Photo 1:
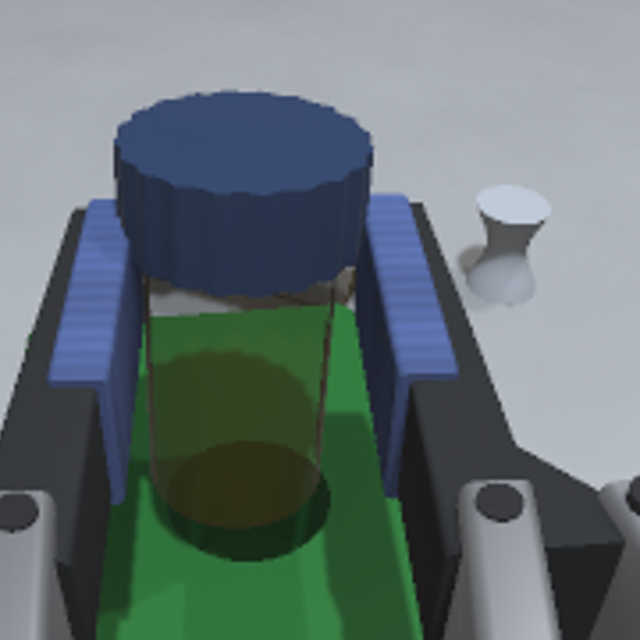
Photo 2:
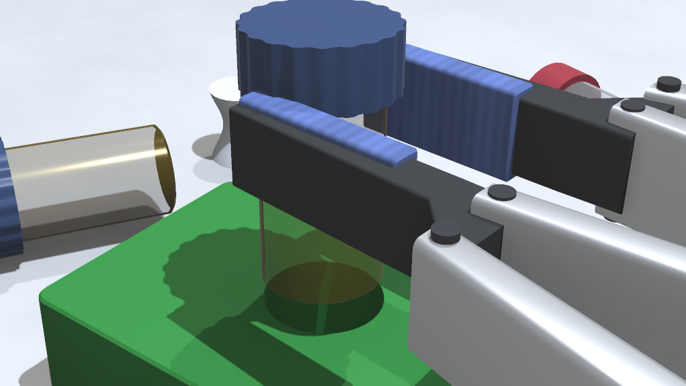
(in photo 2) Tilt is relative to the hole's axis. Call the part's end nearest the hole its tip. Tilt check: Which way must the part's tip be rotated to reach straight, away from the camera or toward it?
The tip must be rotated 4° away from the camera.
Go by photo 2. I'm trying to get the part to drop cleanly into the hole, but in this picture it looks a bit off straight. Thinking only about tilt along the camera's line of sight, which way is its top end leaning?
Away from the camera
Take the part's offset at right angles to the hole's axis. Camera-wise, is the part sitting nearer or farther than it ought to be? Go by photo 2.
nearer
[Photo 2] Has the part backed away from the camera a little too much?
No
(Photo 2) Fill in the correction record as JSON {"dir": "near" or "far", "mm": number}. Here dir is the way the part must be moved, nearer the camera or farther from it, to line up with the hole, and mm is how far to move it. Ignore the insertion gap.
{"dir": "far", "mm": 2.4}
